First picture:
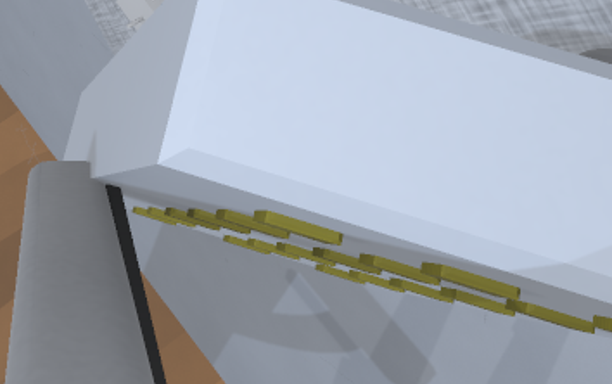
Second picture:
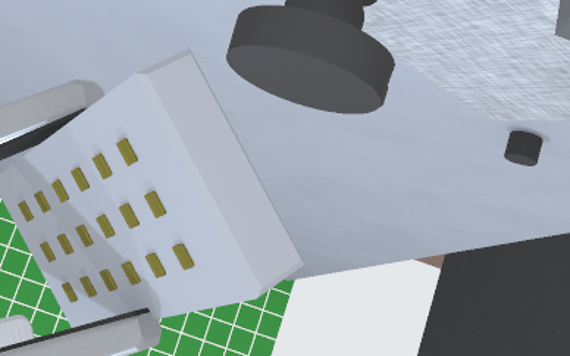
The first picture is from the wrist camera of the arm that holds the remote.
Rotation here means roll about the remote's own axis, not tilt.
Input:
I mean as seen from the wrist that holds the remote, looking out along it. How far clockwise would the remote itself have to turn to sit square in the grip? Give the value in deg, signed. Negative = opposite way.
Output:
-17.2

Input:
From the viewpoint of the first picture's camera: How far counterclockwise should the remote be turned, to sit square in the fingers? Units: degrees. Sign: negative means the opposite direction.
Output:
+17.2

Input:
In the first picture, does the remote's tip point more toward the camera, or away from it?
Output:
Away

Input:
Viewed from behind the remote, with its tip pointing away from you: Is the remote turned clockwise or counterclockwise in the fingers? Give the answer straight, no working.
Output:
Clockwise
